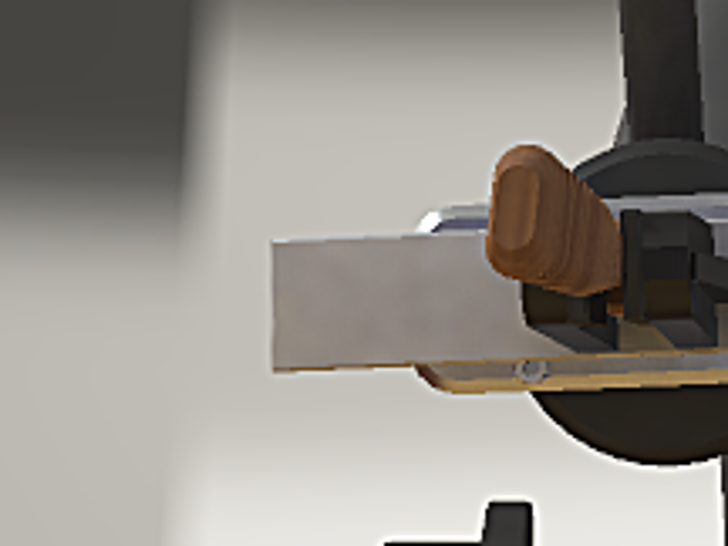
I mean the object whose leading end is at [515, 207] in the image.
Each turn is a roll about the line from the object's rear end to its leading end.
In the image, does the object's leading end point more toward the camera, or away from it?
Toward

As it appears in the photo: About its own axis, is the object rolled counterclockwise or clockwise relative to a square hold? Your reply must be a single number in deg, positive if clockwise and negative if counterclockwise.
9

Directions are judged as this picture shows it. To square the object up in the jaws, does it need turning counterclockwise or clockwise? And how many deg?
9° counterclockwise

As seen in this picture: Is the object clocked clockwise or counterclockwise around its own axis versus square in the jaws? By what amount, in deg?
9° clockwise
